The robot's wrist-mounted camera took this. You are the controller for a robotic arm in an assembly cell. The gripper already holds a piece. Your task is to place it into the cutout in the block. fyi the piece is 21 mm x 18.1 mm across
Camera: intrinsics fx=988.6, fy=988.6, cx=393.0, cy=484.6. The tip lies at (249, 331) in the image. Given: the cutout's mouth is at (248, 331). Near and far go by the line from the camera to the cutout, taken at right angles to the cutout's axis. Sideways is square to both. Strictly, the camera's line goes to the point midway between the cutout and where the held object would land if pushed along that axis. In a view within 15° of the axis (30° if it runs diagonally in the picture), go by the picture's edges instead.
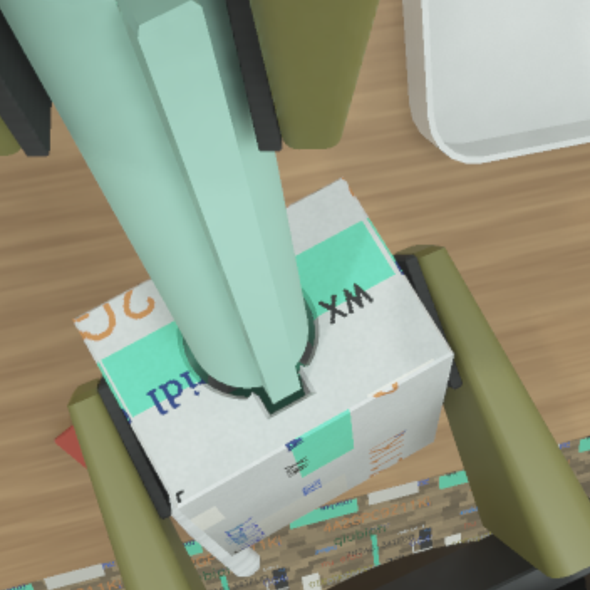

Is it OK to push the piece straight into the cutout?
Yes. It's lined up and straight, so guide it straight in.
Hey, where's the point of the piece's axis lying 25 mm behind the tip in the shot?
(224, 263)
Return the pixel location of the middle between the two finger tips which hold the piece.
(156, 73)
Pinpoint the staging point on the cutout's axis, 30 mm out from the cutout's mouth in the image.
(217, 247)
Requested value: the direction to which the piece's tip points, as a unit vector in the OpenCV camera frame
[-0.02, 0.20, 0.98]
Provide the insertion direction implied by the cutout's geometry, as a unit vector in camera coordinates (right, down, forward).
[-0.01, 0.20, 0.98]
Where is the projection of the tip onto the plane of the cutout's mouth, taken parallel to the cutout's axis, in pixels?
(250, 336)
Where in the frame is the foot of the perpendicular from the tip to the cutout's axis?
(246, 327)
